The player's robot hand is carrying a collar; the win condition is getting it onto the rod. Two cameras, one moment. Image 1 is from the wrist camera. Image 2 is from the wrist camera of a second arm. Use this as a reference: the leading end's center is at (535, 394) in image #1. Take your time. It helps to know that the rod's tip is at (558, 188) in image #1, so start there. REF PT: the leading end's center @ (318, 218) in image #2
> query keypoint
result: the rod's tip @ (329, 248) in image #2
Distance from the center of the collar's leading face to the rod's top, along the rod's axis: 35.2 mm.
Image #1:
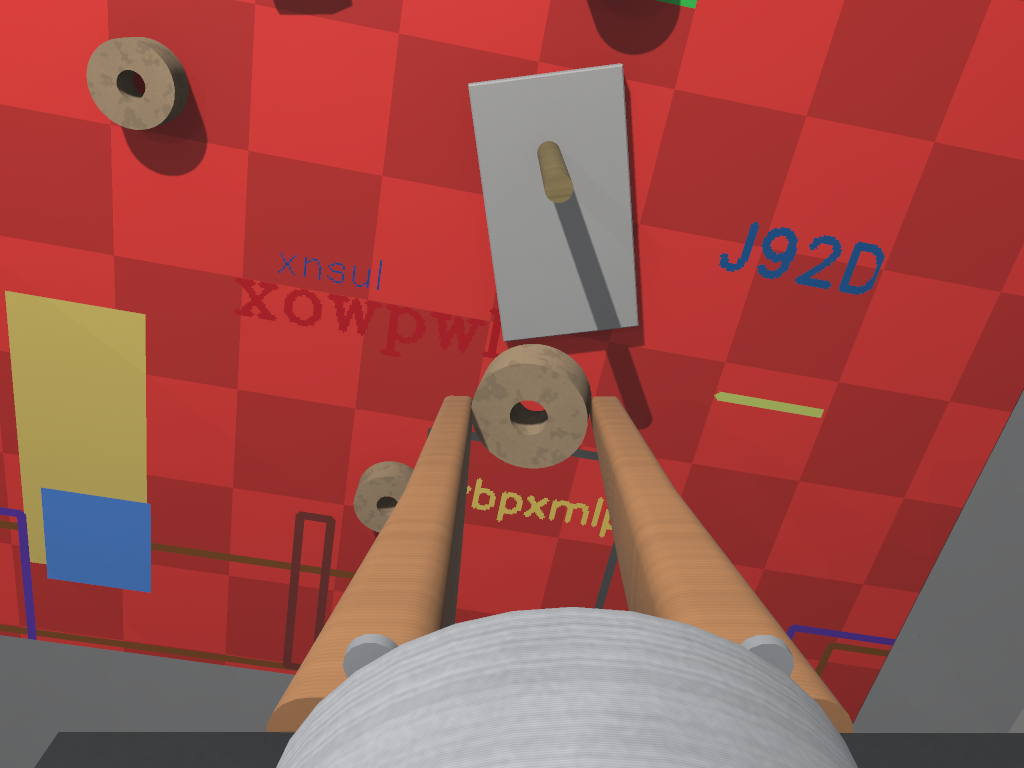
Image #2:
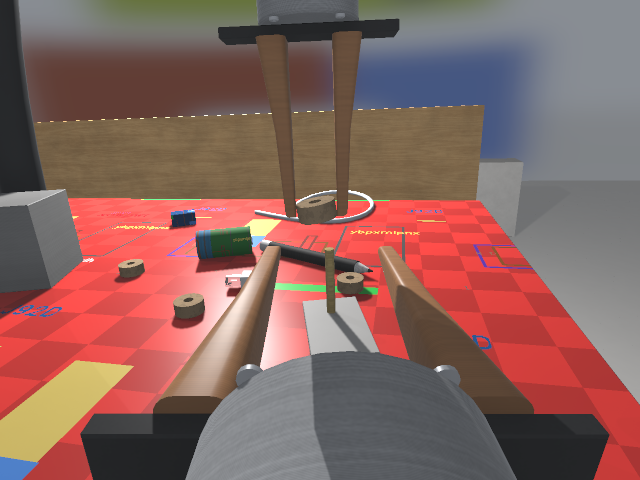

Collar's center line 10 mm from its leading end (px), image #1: (529, 415)
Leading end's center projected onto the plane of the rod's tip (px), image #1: (531, 336)
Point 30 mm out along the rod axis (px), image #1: (567, 217)
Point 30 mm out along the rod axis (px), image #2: (327, 210)
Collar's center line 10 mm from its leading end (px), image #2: (315, 203)
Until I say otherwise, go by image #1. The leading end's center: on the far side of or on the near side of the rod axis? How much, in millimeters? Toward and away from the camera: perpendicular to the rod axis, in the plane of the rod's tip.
Far side, 37.4 mm
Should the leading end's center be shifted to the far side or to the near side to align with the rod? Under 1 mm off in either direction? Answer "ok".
Near side
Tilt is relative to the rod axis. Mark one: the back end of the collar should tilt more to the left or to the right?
right
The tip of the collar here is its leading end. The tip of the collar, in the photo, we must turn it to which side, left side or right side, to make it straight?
left
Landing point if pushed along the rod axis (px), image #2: (320, 269)
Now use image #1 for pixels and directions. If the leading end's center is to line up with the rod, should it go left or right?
Right
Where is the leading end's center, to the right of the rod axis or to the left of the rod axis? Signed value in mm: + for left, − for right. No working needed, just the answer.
12.2
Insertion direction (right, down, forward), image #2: [0.04, 0.95, 0.32]
